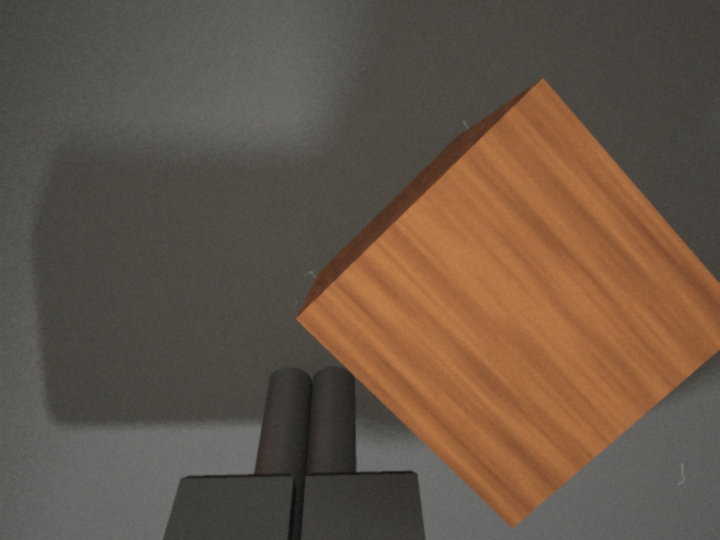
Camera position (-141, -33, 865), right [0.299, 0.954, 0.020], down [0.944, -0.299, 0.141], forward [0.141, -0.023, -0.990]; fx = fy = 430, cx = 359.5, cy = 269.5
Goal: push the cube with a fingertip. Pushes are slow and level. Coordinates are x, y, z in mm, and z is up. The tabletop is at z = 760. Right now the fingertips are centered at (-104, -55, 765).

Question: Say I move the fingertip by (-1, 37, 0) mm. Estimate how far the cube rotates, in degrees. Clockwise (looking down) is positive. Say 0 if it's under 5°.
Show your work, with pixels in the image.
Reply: The push goes from (312, 383) to (458, 333).
In the image, it goes mostly right.
The center of mass is at (478, 289). Projected to the push's height, it's at (456, 275).
The push's line passes below the center of mass.
Pushing right, below the center of mass, turns it counterclockwise.
Answer: -36
